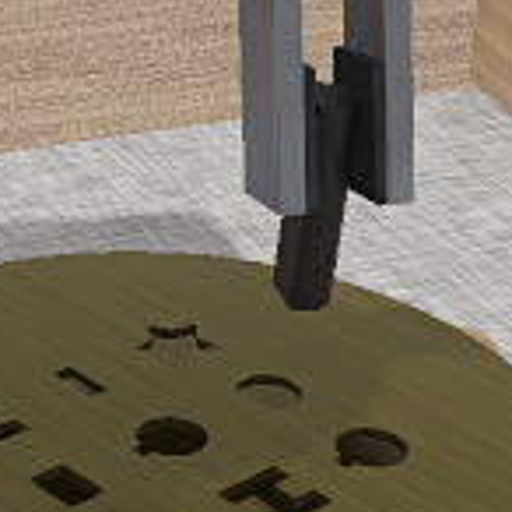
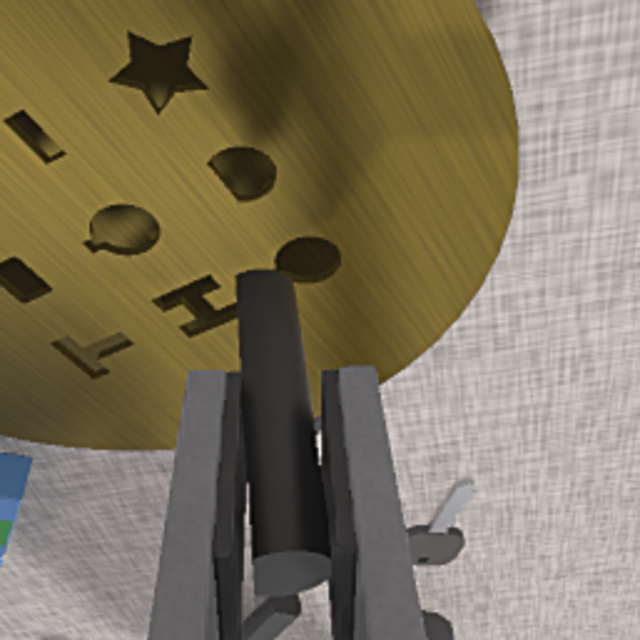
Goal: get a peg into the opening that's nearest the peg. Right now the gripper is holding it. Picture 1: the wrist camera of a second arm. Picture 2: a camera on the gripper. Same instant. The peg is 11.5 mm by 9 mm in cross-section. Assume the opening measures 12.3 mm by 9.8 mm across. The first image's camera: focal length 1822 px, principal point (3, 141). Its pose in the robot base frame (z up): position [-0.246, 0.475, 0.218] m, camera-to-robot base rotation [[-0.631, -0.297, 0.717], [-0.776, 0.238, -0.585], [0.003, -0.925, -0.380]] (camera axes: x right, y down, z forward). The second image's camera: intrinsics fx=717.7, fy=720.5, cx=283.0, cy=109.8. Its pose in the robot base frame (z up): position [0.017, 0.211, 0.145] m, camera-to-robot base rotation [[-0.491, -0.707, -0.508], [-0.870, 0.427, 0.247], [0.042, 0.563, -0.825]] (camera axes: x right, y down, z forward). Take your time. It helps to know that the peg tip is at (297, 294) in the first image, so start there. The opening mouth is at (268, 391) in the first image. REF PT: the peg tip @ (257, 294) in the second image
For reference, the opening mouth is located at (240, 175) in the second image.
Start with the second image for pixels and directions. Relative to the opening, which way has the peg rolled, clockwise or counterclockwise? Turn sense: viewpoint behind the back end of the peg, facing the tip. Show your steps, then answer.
Across its tip, its midline runs from (228, 296) to (287, 291)
Matched to the opening, that would run from (232, 305) to (283, 282)
So it's rolled about 29° clockwise
Answer: clockwise
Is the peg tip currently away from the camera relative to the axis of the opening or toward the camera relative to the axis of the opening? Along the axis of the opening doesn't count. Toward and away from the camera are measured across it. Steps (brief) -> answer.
The second image: tip at (257, 294), opening at (240, 175)
The first image: tip at (297, 294), opening at (268, 391)
Let g be the gap along the axis, d the offset away from the second image's camera, and s the offset to the right in the second image
s ≈ 2.7 mm
In the second image it looks 17.8 mm out along the axis: 0.64 g + 0.77 d - 0.01 s = 17.8
In the first image it looks 17.3 mm out along the axis: 0.87 g - 0.47 d + 0.15 s = 17.3
Solving: g = 22.0 mm, d = 4.8 mm
Answer: away
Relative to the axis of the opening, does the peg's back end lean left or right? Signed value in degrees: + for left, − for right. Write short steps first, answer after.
Tip at (257, 294)
30 mm back along its center line: (276, 498)
If it were straight, that would be at (261, 493)
The difference has a component of 15.3 px right
At about 8.51 px/mm, that's 15.3 / 8.51 = 1.8 mm
Its back end leans asin(1.8 / 30) = 3° that way, so its tip points left
Answer: -3
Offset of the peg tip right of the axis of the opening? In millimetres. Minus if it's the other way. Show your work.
Tip at (257, 294), opening at (240, 175)
Gap along the axis ≈ 22.1 mm
Pushed straight in, it lands at (256, 197)
Its miss has a component of 15.2 px right
Scale that way ≈ 5.73 px/mm
Offset = 15.2 / 5.73 = 2.7 mm
Answer: 2.7
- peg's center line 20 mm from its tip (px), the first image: (313, 192)
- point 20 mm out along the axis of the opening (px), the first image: (274, 293)
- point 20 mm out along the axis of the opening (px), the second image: (240, 261)
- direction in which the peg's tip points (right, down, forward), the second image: [-0.10, -0.60, 0.80]
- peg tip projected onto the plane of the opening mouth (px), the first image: (290, 404)
